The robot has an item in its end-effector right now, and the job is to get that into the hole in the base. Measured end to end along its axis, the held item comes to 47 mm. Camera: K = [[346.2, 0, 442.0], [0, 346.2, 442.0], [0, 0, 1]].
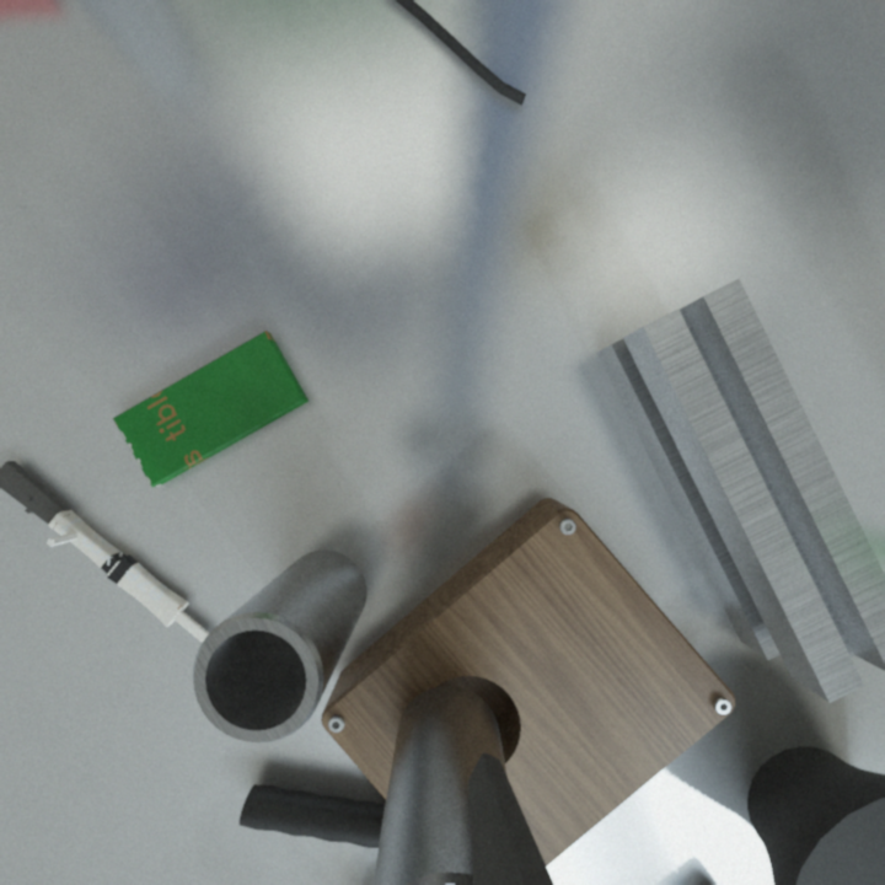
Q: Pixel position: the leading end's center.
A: [448, 736]
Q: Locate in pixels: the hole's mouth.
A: [468, 727]
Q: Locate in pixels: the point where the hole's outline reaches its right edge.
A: [521, 725]
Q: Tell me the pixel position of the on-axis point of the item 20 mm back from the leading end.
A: [448, 804]
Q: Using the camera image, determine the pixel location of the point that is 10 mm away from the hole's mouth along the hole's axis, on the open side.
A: [471, 756]
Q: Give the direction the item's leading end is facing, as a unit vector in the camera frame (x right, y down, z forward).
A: [0.00, -0.01, 1.00]
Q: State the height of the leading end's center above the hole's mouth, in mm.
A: 3
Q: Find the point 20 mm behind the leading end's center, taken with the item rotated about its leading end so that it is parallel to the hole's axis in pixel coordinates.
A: [448, 804]
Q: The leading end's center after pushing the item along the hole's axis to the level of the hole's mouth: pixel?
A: [448, 729]
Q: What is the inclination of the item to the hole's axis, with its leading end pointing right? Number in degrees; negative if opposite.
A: 0
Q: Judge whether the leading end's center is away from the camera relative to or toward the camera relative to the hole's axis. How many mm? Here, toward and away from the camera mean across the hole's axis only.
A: 0 mm
